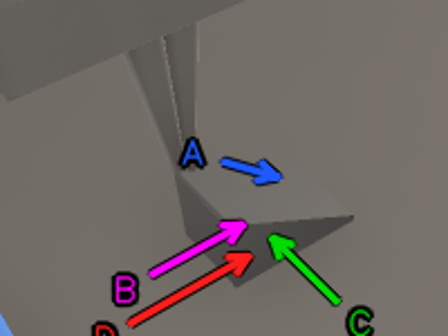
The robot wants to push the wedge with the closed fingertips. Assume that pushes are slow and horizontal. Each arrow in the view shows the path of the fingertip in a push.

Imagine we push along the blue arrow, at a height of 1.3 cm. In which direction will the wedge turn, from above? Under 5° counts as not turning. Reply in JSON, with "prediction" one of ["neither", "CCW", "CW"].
{"prediction": "CW"}
